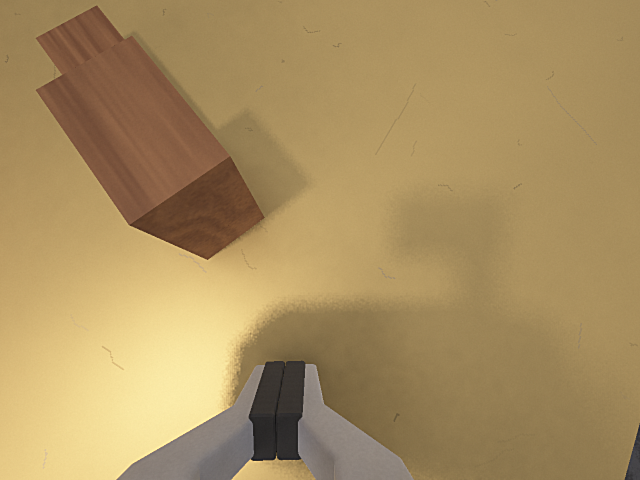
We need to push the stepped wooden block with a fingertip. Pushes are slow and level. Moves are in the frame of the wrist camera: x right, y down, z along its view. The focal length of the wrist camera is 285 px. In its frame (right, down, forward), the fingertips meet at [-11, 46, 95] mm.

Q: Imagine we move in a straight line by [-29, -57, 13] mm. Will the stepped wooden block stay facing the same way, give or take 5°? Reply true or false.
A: true

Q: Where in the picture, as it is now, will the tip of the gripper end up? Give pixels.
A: [213, 211]
